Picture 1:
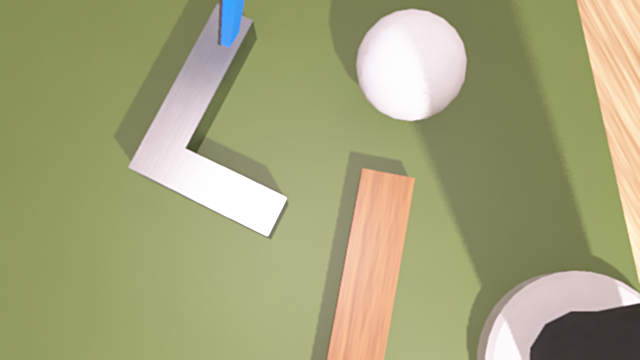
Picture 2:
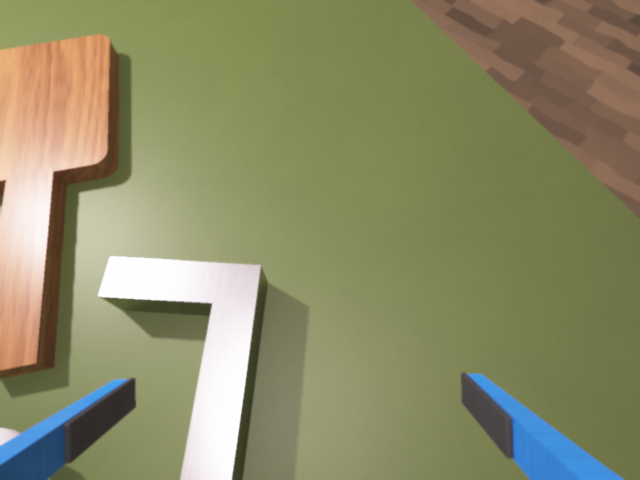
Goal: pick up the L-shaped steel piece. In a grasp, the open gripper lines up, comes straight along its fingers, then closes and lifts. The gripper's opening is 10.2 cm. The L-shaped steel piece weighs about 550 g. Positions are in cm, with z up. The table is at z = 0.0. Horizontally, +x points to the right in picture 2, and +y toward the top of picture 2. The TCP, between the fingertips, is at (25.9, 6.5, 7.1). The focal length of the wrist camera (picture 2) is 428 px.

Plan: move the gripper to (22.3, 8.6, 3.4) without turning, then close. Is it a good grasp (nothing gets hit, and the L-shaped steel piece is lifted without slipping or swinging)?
No.

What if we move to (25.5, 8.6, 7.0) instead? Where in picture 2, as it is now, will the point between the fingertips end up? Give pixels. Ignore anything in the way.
(286, 325)

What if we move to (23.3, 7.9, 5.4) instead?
(228, 354)

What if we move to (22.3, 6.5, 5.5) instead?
(197, 395)

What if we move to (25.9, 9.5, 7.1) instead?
(299, 298)
